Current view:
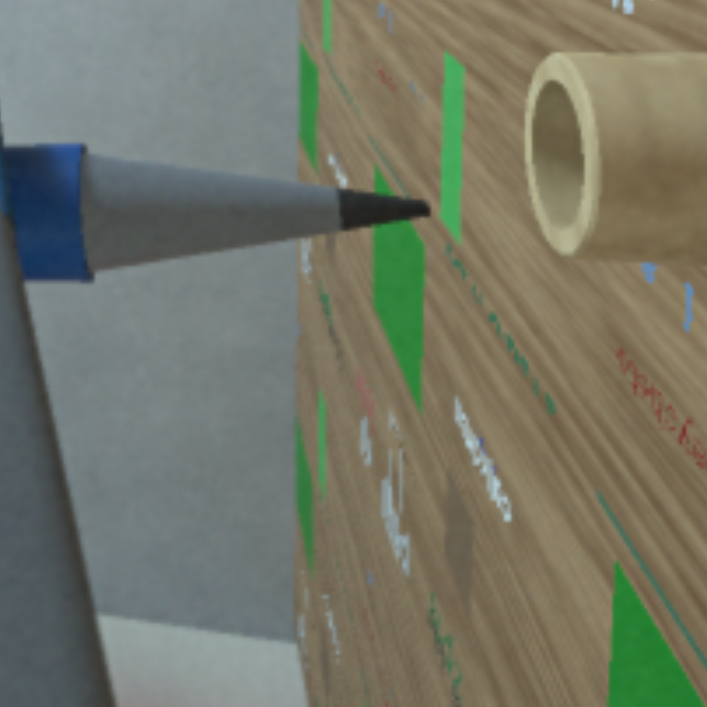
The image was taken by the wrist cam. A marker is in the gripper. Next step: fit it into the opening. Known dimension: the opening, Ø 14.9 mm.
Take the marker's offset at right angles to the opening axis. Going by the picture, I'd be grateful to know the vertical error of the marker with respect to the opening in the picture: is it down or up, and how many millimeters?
Down, 6 mm

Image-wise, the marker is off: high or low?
Low

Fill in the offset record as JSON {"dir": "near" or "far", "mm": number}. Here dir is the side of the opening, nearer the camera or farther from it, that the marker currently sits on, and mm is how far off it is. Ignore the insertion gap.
{"dir": "near", "mm": 7}

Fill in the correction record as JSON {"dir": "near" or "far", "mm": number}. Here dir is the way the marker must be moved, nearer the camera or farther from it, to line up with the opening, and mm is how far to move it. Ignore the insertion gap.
{"dir": "far", "mm": 7}

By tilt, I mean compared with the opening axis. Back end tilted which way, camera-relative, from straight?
Away from the camera.

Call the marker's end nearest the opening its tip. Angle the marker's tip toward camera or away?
away

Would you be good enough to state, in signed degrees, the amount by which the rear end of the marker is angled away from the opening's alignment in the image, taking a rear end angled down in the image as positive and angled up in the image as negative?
+4°

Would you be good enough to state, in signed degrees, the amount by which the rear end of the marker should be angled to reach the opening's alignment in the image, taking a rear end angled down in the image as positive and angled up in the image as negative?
-4°

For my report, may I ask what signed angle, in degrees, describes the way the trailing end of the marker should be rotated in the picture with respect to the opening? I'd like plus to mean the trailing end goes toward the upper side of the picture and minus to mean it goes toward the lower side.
+4°
